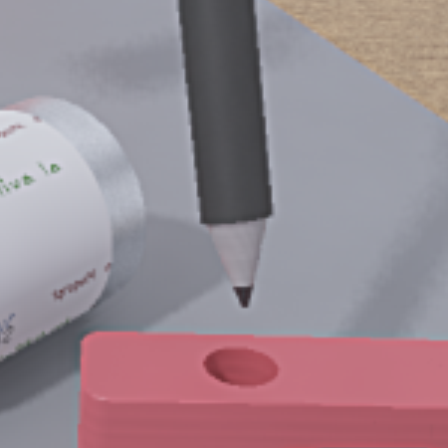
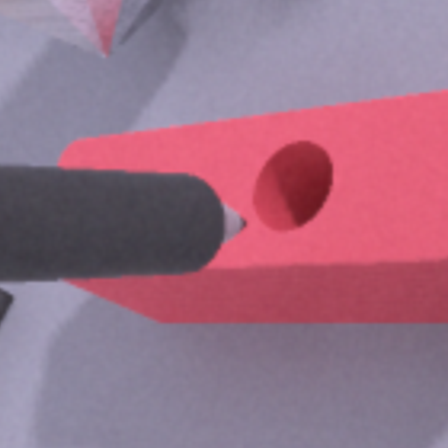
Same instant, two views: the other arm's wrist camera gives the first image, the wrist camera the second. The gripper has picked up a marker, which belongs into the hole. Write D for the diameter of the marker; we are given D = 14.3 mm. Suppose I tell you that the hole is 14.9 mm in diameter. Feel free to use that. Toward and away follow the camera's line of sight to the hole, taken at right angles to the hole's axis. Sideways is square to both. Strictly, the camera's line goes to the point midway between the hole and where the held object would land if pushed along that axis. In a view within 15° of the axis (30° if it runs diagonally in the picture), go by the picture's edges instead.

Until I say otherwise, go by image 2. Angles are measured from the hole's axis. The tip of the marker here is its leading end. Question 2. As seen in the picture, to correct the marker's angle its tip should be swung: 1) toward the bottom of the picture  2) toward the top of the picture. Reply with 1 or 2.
1
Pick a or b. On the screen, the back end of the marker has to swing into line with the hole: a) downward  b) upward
b
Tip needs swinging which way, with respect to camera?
Toward the camera.
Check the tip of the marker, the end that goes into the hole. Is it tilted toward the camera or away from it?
Away from it
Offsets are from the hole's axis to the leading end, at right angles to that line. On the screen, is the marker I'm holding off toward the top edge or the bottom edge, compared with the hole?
bottom
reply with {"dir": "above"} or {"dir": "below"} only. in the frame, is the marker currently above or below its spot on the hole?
{"dir": "below"}
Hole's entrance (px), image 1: (241, 366)
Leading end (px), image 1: (245, 306)
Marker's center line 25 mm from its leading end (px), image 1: (233, 178)
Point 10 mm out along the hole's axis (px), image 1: (247, 322)
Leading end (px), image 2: (243, 223)
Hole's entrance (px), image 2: (292, 185)
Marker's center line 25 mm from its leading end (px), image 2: (151, 223)
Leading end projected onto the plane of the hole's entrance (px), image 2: (277, 241)
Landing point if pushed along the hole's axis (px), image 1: (240, 343)
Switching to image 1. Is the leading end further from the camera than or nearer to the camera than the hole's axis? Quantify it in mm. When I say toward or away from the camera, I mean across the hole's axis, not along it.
9.0 mm further
